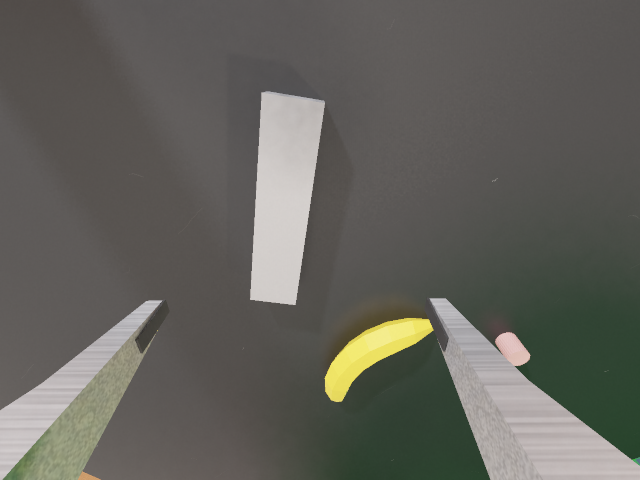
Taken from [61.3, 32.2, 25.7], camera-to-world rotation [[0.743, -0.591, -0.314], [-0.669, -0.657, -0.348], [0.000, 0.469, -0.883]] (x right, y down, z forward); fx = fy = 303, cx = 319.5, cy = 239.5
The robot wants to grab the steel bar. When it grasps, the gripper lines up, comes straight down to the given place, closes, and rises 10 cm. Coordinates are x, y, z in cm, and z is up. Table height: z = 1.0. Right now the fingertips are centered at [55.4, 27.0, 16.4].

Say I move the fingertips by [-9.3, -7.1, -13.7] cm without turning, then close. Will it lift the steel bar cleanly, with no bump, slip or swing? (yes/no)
no

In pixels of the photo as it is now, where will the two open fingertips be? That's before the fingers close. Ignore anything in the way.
[235, 305] and [339, 304]
